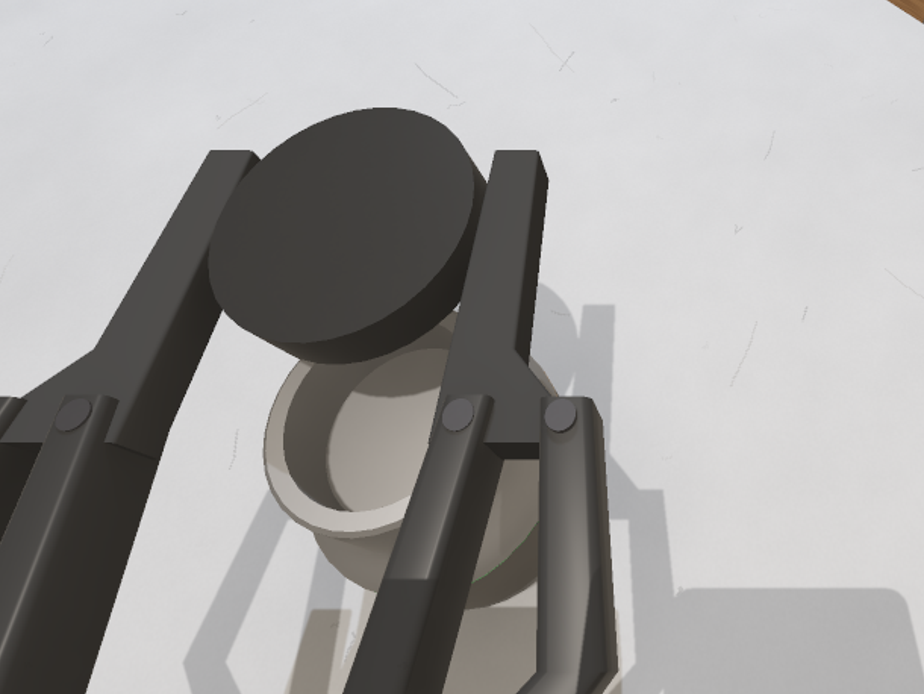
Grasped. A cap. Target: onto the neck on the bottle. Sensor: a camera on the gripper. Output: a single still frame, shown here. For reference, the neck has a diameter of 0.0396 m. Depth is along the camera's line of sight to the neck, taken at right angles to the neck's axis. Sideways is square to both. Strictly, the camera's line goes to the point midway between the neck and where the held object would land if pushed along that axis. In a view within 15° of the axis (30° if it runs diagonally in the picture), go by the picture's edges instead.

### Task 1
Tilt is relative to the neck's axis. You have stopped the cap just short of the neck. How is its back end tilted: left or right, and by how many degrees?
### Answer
Left, 4°

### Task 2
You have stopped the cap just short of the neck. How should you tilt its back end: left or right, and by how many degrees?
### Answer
Right, 4°

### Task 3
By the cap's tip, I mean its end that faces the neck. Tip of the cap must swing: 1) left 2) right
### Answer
1

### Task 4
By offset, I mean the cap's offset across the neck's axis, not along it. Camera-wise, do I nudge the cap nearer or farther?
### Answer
nearer

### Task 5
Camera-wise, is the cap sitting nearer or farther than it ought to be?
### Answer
farther

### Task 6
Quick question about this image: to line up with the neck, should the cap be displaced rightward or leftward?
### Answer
It should be displaced leftward.

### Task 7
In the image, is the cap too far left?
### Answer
No

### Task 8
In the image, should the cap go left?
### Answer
Yes
